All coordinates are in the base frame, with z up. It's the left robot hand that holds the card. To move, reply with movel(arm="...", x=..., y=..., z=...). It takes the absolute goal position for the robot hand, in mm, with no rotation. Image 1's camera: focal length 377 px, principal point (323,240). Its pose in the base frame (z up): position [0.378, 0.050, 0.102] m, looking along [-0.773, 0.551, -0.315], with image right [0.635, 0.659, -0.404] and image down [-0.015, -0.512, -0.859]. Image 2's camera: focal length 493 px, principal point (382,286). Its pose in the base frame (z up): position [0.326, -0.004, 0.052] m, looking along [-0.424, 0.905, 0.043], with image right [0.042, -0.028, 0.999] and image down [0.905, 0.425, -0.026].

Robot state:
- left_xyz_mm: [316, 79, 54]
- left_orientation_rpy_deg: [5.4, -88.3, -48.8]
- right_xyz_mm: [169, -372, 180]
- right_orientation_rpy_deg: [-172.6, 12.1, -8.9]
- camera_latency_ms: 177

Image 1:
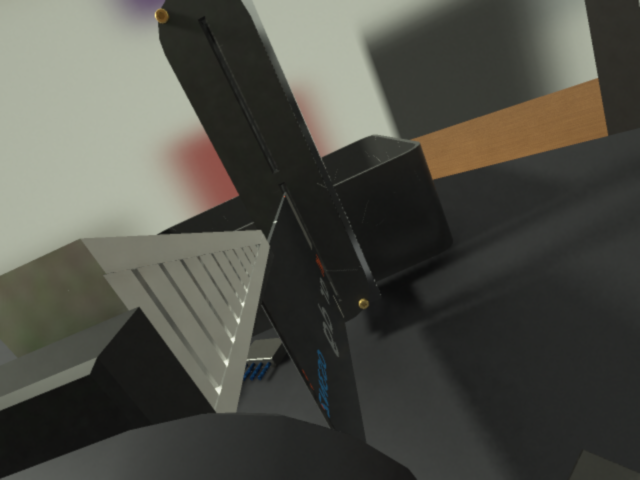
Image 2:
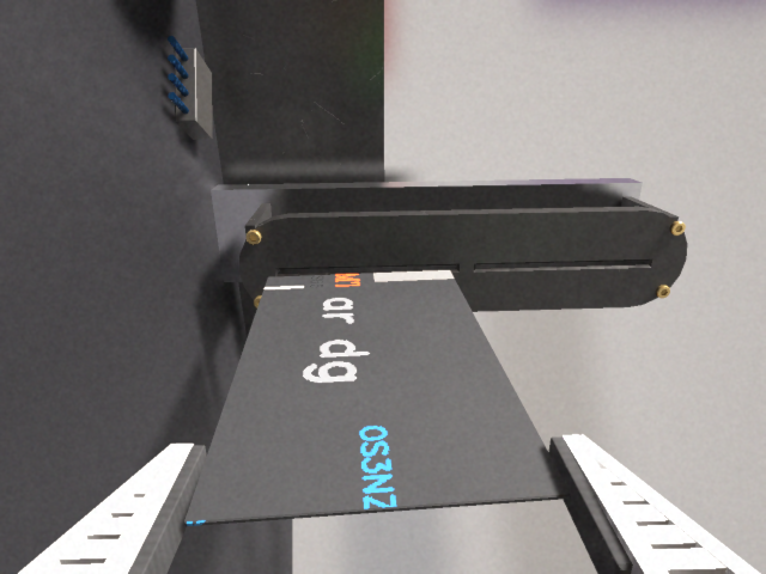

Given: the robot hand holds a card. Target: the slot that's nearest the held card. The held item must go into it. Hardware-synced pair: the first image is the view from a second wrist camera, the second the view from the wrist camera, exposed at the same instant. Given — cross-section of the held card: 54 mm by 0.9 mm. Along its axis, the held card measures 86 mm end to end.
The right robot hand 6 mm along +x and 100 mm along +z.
movel(arm="right", x=175, y=-372, z=280)
